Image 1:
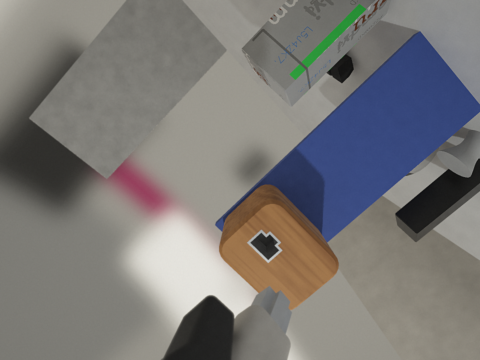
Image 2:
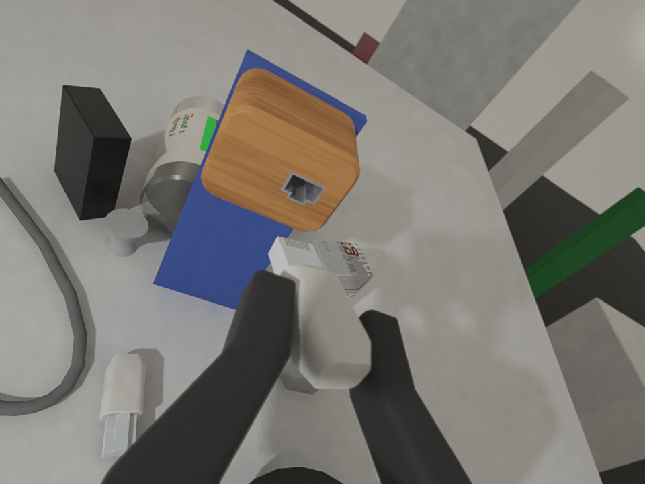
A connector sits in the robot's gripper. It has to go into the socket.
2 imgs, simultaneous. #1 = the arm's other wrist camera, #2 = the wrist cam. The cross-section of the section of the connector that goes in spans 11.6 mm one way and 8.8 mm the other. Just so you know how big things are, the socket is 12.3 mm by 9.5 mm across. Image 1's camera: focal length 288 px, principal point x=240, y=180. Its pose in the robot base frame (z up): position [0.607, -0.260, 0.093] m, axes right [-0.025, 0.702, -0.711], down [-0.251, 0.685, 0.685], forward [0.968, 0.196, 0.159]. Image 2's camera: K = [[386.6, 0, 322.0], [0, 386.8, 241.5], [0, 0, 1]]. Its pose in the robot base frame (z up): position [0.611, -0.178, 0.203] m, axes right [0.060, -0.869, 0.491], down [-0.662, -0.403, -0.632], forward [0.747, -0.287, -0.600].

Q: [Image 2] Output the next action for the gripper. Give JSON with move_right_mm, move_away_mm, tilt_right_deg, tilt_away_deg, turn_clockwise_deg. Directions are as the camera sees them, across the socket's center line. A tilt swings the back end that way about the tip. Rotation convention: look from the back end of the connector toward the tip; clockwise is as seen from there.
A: {"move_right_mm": 2.9, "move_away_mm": 4.1, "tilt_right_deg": -18, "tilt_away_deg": 6, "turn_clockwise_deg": 0}
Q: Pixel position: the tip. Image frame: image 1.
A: x=274, y=303
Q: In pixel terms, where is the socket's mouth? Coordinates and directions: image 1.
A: x=264, y=246
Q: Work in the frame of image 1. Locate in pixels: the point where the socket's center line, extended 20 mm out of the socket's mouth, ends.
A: x=267, y=267
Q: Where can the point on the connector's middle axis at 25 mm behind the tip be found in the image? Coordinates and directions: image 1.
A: x=252, y=355
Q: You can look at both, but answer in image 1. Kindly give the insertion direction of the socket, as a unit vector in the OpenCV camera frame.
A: [0.03, -0.20, 0.98]
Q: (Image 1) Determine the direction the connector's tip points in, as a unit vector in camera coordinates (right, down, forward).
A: [0.34, -0.17, 0.93]
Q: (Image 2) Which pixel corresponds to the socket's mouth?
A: x=303, y=188
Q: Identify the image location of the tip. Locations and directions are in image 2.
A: x=290, y=248
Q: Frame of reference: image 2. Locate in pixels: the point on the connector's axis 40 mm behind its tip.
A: x=337, y=363
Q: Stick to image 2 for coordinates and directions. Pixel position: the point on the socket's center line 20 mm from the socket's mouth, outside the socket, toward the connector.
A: x=301, y=224
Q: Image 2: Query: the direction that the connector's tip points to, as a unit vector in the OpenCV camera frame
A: [-0.31, -0.61, 0.73]
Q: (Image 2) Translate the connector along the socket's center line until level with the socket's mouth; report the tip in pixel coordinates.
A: x=296, y=178
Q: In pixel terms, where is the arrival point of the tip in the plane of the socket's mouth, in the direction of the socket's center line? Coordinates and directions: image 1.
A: x=267, y=256
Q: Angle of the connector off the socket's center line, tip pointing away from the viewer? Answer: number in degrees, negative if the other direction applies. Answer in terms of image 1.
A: 4
